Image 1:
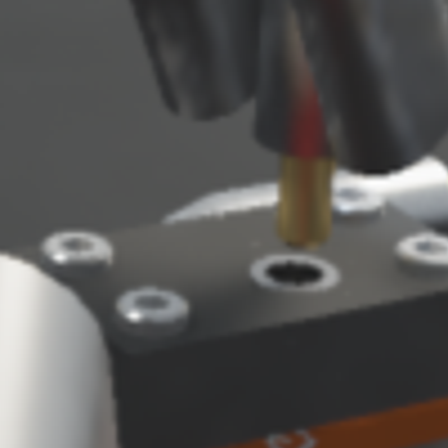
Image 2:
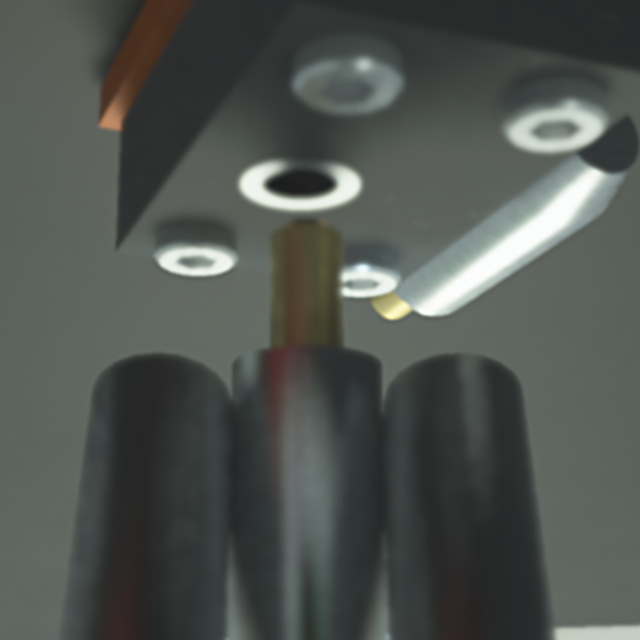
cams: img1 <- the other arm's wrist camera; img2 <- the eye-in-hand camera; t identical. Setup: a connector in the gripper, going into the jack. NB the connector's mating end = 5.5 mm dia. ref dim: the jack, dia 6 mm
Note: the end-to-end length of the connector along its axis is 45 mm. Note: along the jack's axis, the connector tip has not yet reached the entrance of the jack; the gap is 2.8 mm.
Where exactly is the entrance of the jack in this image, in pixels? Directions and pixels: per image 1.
[294, 273]
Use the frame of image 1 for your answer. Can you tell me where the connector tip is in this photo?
[302, 241]
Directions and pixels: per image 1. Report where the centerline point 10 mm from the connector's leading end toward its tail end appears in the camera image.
[309, 148]
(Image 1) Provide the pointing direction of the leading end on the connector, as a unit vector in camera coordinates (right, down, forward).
[-0.08, 0.91, 0.41]
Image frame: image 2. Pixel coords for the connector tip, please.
[306, 227]
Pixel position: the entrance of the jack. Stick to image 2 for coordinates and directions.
[300, 184]
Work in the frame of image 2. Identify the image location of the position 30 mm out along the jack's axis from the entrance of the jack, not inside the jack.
[299, 580]
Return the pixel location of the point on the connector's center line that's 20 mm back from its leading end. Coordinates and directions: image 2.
[307, 485]
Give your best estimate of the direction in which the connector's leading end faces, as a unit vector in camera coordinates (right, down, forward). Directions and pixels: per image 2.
[0.00, -0.97, 0.25]
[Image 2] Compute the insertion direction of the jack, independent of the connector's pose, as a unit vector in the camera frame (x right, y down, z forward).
[0.00, -0.97, 0.26]
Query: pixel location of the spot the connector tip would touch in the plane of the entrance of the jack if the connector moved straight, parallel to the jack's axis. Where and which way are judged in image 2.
[306, 193]
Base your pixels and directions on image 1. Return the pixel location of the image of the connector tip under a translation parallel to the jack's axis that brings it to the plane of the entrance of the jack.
[300, 267]
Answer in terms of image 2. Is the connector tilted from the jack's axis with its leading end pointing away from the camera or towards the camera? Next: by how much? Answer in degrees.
Towards, 1°
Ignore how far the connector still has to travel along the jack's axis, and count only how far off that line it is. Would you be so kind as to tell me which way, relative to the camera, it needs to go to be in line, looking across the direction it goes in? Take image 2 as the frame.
Toward the camera
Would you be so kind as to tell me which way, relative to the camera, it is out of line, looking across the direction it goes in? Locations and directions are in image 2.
Away from the camera
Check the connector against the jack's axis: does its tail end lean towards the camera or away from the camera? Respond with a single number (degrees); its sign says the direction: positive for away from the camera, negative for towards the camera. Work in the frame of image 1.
1
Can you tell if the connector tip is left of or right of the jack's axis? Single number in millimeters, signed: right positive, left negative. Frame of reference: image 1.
0.5
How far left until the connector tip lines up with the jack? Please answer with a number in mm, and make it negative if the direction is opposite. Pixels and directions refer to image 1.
0.5
